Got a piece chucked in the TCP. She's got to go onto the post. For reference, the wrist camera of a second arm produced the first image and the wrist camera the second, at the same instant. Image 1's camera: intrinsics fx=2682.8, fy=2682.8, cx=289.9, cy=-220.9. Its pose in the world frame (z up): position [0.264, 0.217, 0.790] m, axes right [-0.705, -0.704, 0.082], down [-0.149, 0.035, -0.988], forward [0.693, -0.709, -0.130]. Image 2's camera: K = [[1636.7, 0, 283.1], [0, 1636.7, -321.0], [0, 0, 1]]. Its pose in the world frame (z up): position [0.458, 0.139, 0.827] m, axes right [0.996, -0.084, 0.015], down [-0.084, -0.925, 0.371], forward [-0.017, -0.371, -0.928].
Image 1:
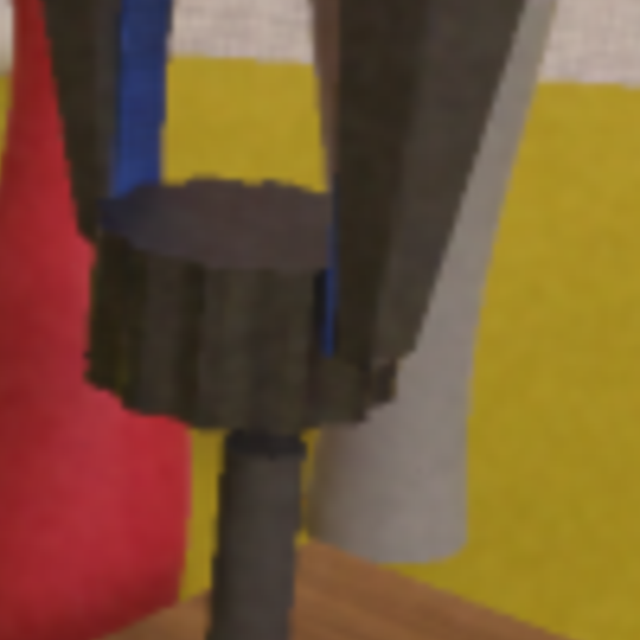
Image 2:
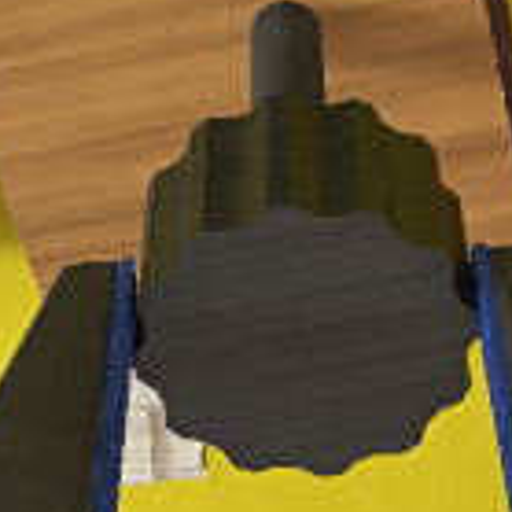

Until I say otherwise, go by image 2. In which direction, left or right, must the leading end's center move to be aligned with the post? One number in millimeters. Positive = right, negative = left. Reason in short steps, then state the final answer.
Leading end at (301, 226), post at (290, 203)
Gap along the axis ≈ 7.6 mm
Pushed straight on, it lands at (300, 177)
Its miss has a component of 10.0 px right
Scale that way ≈ 9.32 px/mm
Offset = 10.0 / 9.32 = 1.1 mm
Final answer: -1.1

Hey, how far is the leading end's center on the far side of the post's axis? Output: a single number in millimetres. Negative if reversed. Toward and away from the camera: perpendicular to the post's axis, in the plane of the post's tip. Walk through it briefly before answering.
Image 2: leading end at (301, 226), post at (290, 203)
Image 1: leading end at (239, 376), post at (264, 442)
Let g be the gap along the axis, d the offset away from image 2's camera, and s the offset to the right in image 2
s ≈ 1.1 mm
In image 2 it looks 2.2 mm out along the axis: 0.64 g + 0.77 d = 2.2
In image 1 it looks 6.5 mm out along the axis: 0.93 g + 0.25 d + 0.27 s = 6.5
Solving: g = 7.6 mm, d = -3.5 mm
Final answer: -3.5
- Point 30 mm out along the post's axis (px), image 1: (287, 165)
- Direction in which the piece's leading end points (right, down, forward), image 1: [-0.08, 0.99, 0.13]
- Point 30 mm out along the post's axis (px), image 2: (297, 425)
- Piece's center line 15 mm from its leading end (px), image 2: (306, 334)
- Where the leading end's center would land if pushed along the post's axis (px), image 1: (233, 445)

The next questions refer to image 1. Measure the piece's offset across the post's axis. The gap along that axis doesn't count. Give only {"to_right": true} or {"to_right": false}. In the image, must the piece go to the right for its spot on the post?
{"to_right": true}

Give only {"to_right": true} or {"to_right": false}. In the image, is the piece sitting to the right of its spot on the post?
{"to_right": false}

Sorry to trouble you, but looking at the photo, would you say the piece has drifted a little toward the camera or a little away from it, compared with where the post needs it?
toward
